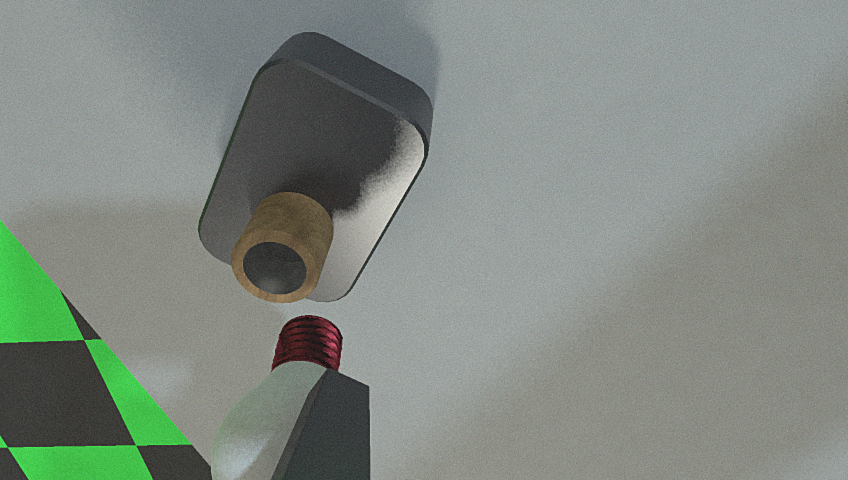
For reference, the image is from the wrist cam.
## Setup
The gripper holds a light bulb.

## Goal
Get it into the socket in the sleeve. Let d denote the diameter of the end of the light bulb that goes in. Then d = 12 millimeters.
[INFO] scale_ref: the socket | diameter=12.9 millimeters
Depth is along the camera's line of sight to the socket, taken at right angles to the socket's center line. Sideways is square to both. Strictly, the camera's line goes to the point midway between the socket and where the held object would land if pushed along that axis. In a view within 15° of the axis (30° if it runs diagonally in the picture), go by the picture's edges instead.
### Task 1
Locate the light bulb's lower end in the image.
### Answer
[311, 336]

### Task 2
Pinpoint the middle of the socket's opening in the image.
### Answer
[274, 268]

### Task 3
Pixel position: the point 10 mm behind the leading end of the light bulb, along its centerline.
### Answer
[304, 376]

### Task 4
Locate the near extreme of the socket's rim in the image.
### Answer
[283, 244]

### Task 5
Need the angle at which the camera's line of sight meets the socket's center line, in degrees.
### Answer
38

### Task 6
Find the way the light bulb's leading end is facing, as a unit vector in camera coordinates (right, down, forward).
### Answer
[-0.02, -0.57, 0.82]

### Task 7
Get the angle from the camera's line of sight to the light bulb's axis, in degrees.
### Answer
44

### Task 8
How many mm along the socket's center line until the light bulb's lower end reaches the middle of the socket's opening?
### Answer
12.4 mm

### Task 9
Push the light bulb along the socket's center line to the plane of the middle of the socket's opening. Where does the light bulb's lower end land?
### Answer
[324, 296]

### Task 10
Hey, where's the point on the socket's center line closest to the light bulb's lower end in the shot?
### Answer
[257, 307]

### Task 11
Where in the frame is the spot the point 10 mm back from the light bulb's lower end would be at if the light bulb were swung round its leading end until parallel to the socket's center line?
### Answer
[299, 374]

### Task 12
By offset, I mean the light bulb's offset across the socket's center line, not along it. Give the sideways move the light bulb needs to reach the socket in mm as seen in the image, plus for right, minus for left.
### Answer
-11.2 mm

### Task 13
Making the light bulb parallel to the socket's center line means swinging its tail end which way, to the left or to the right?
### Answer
Left

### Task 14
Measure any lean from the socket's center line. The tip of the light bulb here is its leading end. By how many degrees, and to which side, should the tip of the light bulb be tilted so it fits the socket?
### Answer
5° to the right

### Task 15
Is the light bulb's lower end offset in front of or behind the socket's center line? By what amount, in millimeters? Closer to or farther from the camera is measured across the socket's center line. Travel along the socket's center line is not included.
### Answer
2.5 mm behind

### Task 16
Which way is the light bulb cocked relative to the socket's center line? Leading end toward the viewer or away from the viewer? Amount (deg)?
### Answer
1° toward

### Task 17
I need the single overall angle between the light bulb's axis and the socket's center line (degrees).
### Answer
5
